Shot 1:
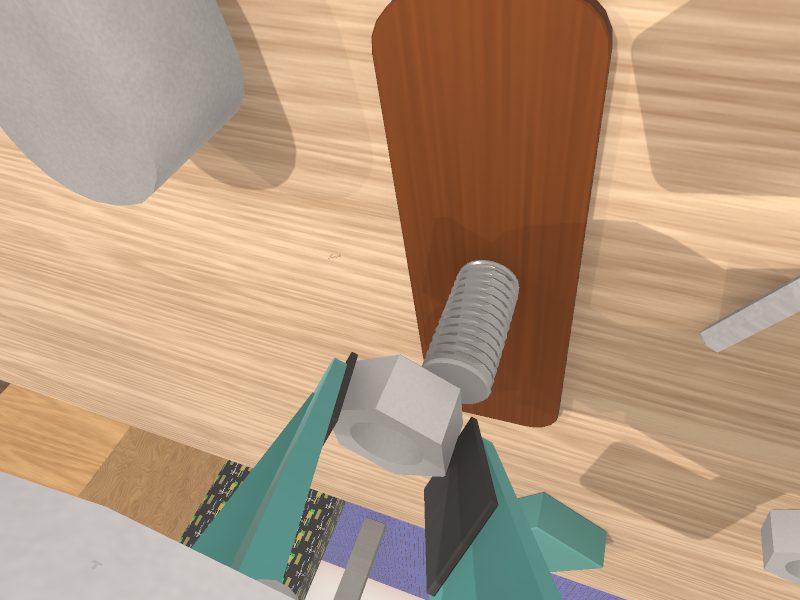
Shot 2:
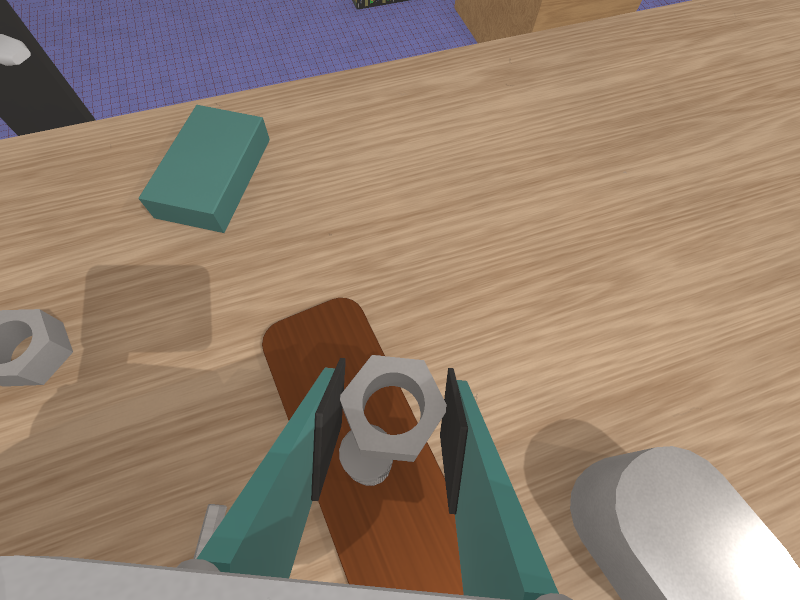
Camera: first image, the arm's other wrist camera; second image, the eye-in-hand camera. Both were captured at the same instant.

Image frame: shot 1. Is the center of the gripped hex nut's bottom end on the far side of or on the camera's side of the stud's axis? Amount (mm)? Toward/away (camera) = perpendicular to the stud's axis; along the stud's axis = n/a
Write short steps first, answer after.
Leading end at (408, 391), stud at (454, 384)
Gap along the axis ≈ 0.6 mm
Pushed straight on, it lands at (408, 389)
Its miss has a component of 21.7 px away from the camera
Scale that way ≈ 2.34 px/mm
Offset = 21.7 / 2.34 = 9.3 mm
So: Far side, 9.3 mm
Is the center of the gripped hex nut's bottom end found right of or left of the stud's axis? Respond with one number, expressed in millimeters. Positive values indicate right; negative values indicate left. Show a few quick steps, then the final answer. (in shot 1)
Leading end at (408, 391), stud at (454, 384)
Gap along the axis ≈ 0.6 mm
Pushed straight on, it lands at (408, 389)
Its miss has a component of 40.5 px left
Scale that way ≈ 4.55 px/mm
Offset = 40.5 / 4.55 = 8.9 mm
So: -8.9
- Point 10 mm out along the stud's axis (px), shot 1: (440, 424)
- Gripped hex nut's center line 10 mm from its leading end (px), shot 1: (392, 429)
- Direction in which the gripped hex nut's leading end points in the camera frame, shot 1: [0.35, -0.72, 0.59]
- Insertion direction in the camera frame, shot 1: [0.33, -0.71, 0.62]
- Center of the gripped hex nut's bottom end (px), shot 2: (392, 413)
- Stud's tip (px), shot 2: (366, 451)
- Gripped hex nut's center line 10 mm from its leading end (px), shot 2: (393, 405)
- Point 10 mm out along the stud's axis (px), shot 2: (365, 447)
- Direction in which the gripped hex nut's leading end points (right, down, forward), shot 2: [-0.05, 0.46, 0.89]
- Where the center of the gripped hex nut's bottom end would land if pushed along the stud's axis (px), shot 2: (392, 414)
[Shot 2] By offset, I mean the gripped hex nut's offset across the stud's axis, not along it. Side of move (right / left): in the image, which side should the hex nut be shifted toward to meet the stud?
Left
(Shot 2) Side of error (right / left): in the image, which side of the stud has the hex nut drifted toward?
Right
